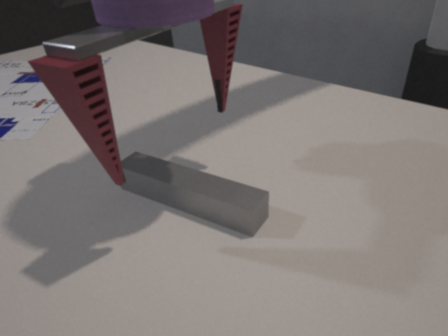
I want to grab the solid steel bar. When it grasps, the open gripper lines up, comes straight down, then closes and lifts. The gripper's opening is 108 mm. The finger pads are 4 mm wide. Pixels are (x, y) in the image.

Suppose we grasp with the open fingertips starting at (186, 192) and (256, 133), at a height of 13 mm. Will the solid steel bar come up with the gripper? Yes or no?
No
